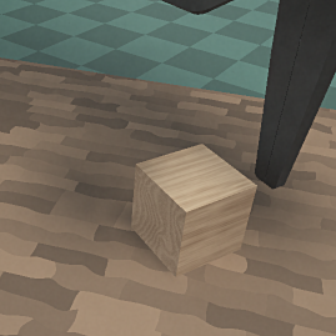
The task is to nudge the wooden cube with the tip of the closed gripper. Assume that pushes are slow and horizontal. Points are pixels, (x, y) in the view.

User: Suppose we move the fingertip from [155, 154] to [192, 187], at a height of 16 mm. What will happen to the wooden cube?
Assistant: It slides, and turns clockwise by about 15° (seen from above).
